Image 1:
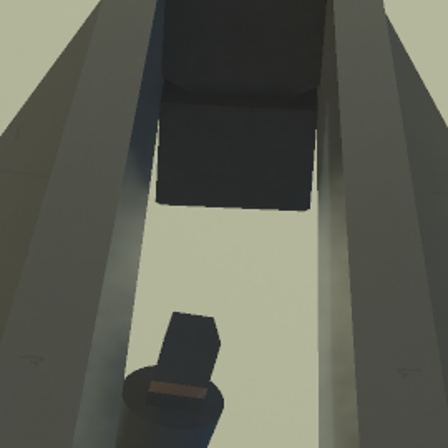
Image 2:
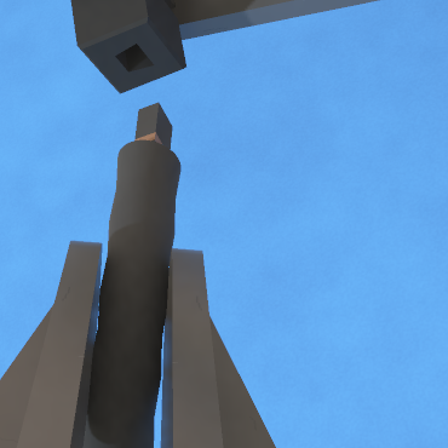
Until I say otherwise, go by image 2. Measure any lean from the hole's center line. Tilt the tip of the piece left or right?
Left

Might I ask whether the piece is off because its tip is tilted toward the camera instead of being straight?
No

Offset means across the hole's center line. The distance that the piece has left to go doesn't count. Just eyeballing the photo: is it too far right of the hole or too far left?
It's too far right.

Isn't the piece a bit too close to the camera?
Yes

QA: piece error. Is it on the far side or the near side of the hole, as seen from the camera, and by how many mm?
Near side, 3.0 mm

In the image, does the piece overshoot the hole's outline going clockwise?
Yes.

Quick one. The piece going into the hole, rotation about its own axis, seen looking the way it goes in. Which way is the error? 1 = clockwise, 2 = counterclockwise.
1

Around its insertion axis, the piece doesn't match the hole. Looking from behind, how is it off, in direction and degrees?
Clockwise by 4°
